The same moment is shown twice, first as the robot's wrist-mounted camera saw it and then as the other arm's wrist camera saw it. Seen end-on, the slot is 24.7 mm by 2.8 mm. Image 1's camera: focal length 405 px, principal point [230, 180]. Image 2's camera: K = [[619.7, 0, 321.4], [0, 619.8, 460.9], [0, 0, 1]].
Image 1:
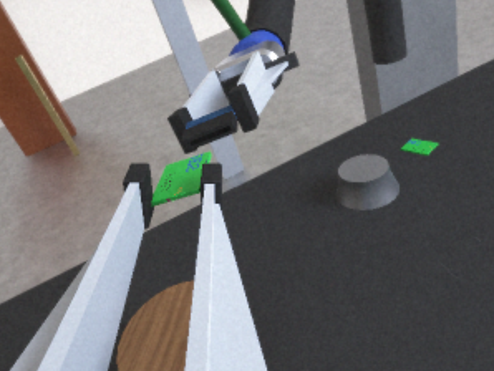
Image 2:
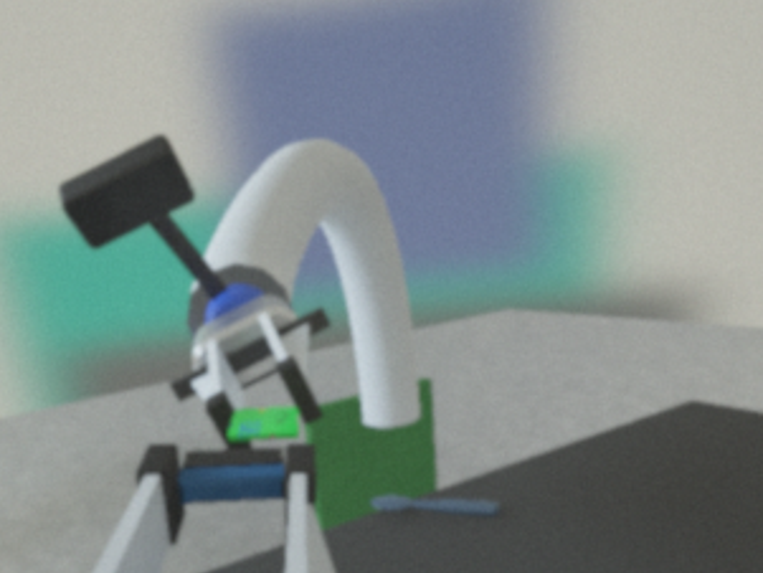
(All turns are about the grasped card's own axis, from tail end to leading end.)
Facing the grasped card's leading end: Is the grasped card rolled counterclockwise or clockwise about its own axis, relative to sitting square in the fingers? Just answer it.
Clockwise
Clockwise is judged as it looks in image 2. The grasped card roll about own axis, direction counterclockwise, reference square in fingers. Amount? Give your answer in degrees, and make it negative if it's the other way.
-23.1
